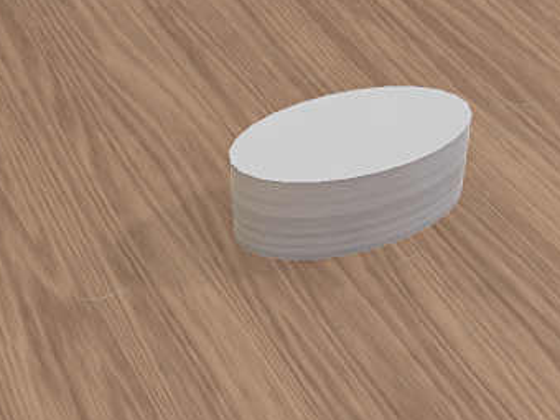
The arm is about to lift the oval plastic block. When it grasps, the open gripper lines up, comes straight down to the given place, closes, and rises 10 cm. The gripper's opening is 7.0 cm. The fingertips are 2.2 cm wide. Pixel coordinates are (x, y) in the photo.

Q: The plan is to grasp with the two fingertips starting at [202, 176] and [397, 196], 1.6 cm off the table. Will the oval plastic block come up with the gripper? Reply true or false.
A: false
